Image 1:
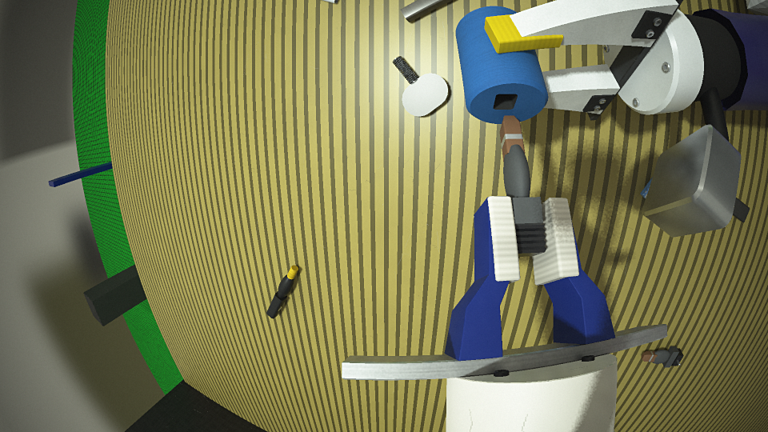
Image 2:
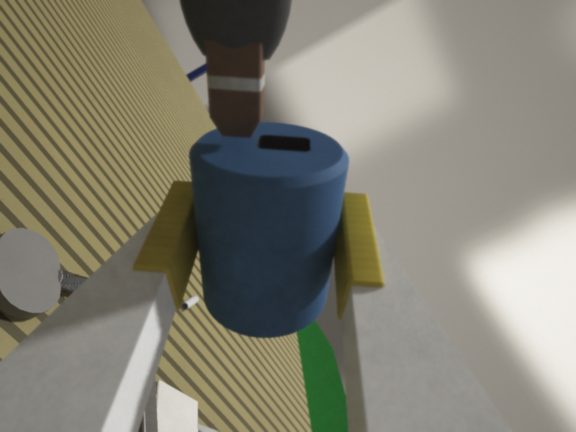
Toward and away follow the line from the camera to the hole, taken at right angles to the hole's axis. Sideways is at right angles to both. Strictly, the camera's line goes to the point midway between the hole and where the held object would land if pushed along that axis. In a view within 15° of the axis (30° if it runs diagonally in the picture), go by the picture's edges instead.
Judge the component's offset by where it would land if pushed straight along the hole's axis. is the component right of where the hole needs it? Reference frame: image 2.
no
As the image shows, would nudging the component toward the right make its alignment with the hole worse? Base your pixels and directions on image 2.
No
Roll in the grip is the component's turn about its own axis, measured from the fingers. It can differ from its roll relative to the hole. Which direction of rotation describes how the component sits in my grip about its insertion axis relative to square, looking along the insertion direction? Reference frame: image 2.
Counterclockwise
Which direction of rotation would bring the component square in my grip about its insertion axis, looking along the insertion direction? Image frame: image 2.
Clockwise
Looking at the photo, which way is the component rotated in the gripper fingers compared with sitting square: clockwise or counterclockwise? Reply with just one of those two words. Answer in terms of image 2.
counterclockwise
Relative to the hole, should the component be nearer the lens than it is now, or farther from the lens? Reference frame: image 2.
Farther
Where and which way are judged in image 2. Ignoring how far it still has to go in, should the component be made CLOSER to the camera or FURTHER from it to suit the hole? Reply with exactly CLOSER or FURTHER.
FURTHER
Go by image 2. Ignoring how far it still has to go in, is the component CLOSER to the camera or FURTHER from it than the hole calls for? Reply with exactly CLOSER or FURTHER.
CLOSER
